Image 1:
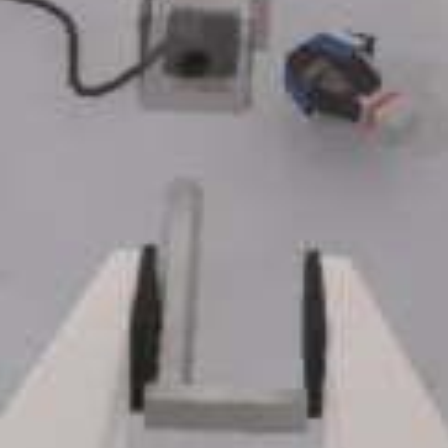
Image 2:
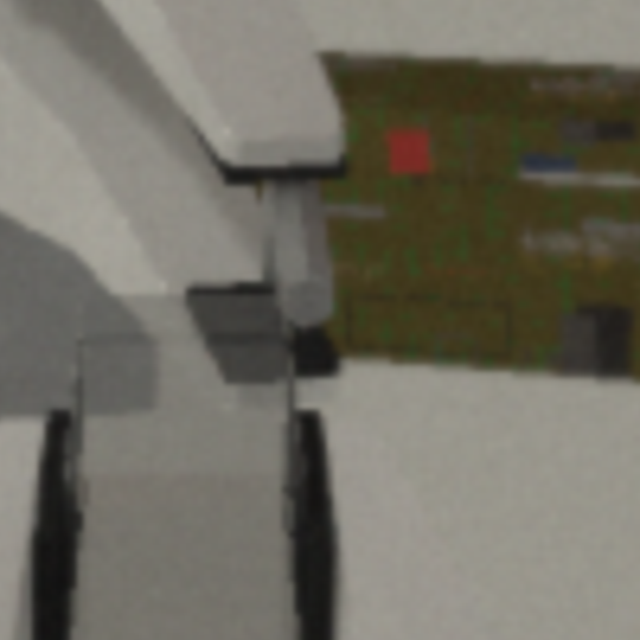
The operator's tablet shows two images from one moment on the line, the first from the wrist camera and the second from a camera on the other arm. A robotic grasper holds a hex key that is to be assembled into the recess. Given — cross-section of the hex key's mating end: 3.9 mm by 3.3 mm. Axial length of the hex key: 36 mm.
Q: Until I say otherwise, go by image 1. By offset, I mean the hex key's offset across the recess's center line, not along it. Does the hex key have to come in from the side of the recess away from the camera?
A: Yes

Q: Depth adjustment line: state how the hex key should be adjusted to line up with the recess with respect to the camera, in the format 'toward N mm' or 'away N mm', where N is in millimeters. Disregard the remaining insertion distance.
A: toward 8 mm
